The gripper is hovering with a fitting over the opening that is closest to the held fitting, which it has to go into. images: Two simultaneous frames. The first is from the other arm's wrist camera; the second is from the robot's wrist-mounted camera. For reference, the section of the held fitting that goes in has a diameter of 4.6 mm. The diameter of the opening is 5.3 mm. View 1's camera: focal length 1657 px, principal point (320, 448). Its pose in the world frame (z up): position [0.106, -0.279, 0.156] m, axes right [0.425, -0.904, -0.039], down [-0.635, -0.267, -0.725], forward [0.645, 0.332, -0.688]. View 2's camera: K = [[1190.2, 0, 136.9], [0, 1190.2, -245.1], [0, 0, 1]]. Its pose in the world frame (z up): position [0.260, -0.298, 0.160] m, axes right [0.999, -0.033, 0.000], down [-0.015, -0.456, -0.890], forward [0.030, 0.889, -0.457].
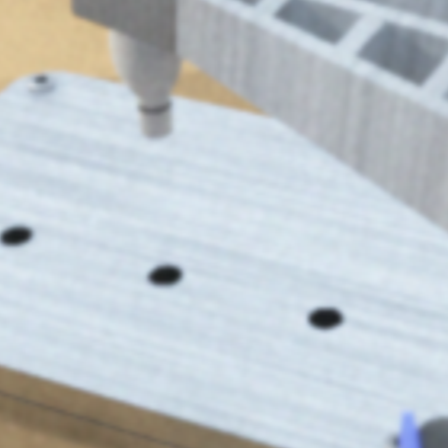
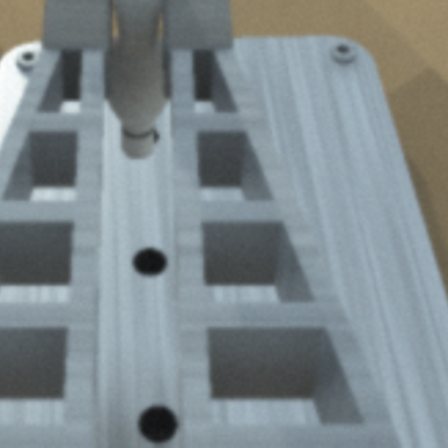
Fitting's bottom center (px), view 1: (157, 130)
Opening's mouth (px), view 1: (165, 275)
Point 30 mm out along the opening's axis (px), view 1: (141, 93)
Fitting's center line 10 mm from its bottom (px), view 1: (149, 62)
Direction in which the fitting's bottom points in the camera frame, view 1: [0.04, 0.72, 0.69]
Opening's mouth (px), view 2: (149, 262)
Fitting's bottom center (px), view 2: (137, 147)
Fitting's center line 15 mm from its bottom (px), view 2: (137, 63)
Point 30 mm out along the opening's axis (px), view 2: (150, 111)
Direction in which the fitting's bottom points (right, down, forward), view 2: [0.00, 0.89, 0.46]
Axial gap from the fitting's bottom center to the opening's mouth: 26.2 mm
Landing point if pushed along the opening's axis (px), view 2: (137, 279)
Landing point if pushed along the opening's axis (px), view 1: (177, 288)
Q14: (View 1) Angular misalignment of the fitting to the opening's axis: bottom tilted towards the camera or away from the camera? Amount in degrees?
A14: 0.1° away
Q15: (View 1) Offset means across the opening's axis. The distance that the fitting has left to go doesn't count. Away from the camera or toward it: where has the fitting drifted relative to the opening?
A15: Toward it
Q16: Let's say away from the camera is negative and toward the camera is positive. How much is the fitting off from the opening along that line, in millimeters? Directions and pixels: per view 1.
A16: +3.2 mm
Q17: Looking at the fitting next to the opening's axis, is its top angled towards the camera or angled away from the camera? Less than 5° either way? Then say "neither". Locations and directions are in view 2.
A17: neither
